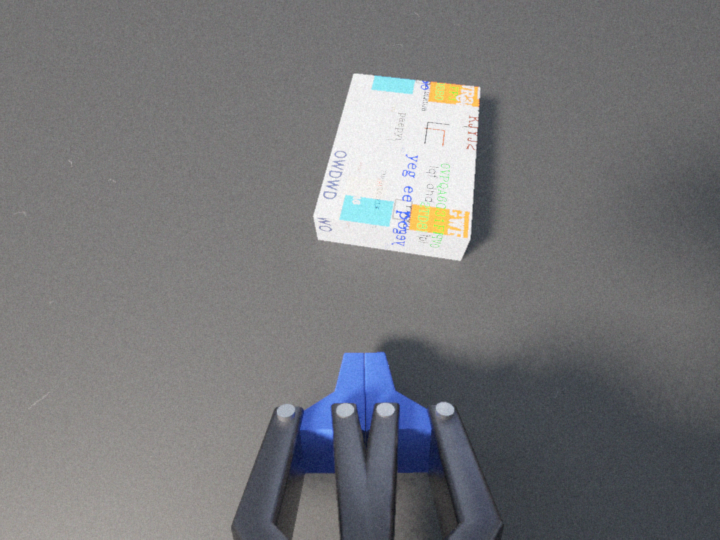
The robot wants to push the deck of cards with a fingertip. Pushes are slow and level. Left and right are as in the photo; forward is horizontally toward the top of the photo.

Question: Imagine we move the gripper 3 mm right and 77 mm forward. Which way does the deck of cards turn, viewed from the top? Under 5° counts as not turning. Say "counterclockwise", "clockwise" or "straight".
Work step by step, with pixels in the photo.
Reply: The push goes from (364, 372) to (370, 187).
In the photo, it goes mostly up.
The center of mass is at (403, 159).
The push's line passes left of the center of mass.
Pushing up, left of the center of mass, turns it clockwise.
Answer: clockwise

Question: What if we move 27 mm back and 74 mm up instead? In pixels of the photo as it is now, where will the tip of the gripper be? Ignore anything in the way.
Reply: (364, 448)

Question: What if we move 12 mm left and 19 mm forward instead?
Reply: (330, 317)
